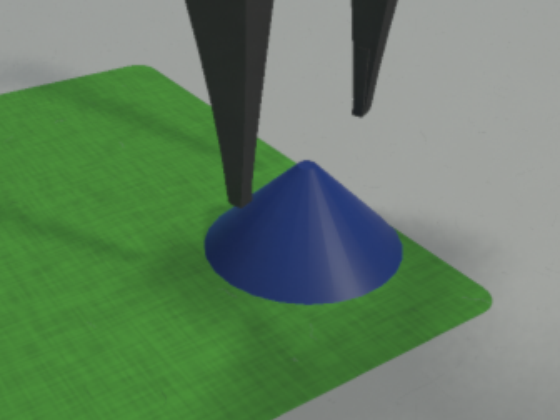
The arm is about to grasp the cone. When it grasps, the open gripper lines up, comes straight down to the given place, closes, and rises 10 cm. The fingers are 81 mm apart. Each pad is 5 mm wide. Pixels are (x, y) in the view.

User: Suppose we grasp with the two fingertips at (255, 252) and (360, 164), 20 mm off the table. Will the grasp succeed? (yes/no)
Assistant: no
